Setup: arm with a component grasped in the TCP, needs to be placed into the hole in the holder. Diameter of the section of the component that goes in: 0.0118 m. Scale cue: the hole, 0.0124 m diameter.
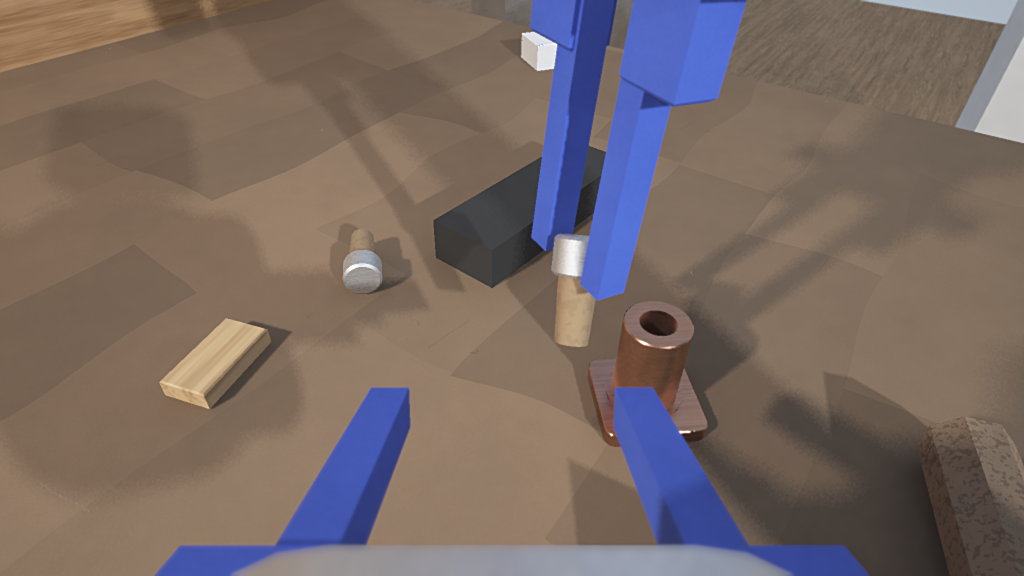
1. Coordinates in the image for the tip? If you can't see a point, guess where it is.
[571, 342]
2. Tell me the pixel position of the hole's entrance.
[658, 322]
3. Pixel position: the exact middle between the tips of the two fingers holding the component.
[574, 264]
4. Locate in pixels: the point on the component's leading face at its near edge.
[568, 346]
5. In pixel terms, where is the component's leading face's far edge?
[573, 339]
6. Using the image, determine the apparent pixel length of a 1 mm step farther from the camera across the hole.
2.0
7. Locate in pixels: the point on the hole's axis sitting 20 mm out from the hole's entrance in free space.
[669, 274]
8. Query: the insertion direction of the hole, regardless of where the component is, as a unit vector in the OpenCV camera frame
[-0.02, 0.77, 0.63]
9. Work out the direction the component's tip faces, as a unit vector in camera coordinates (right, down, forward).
[-0.10, 0.99, 0.14]
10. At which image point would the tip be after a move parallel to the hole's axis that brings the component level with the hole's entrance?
[570, 352]
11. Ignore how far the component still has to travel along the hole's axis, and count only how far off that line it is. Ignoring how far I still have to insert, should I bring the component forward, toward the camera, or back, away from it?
I should bring it back.
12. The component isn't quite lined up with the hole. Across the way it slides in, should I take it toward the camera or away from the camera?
away
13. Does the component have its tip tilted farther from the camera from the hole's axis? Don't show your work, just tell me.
No
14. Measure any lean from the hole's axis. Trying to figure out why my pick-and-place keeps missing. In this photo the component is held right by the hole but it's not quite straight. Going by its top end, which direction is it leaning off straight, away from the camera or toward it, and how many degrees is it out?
Away from the camera, 31.4°
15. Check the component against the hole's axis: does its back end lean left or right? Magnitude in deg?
Left, 2.6°
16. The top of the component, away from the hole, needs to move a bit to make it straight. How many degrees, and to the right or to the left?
2.6° to the right
